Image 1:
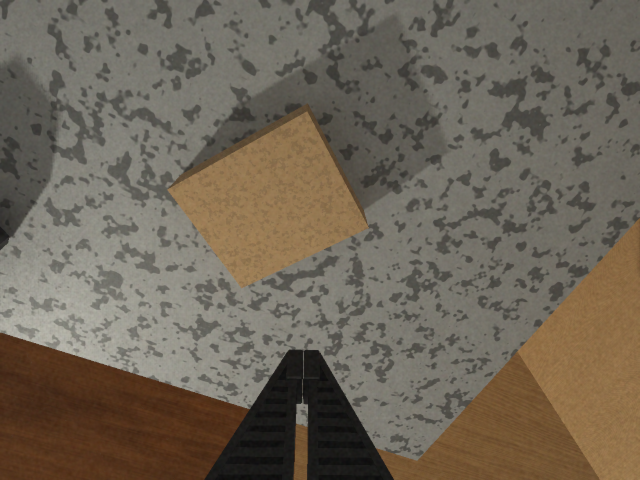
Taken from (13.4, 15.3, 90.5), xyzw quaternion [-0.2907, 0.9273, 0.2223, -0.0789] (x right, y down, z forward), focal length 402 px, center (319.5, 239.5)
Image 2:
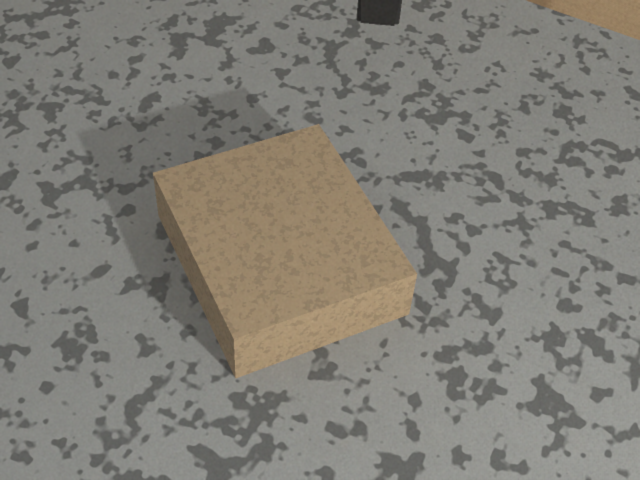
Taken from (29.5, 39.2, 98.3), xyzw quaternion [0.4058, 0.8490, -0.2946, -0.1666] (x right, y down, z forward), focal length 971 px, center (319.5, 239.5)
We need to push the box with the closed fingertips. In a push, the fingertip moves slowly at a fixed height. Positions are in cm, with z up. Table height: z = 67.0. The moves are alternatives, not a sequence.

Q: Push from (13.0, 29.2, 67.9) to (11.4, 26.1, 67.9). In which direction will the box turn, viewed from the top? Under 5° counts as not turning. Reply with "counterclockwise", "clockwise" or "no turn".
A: no turn

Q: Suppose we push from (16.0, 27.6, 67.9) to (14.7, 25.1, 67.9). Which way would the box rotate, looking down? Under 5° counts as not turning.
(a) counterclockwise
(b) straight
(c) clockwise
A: c

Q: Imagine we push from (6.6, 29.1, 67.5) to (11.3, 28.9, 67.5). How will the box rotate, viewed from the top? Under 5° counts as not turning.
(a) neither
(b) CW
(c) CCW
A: b

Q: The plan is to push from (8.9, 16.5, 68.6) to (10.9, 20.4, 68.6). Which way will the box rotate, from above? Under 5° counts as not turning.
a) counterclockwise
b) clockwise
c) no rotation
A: a

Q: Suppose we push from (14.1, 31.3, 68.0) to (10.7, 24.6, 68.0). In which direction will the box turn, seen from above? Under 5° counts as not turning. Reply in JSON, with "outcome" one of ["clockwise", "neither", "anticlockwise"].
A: {"outcome": "neither"}

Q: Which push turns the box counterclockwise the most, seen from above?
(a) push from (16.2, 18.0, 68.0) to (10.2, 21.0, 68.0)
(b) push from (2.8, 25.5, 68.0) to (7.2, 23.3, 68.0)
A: (b)
